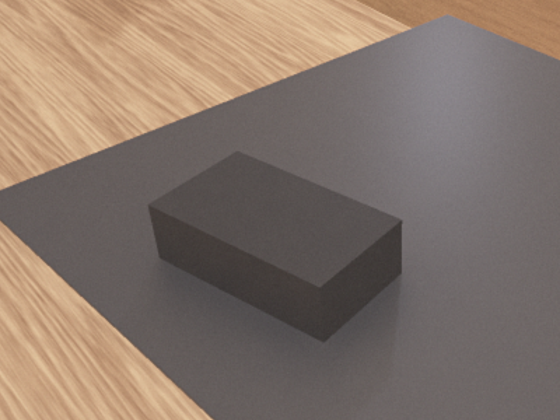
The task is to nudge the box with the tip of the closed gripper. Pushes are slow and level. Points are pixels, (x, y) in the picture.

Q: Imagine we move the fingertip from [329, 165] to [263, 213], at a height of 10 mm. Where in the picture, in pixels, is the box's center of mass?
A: [277, 239]

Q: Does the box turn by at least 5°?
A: Yes
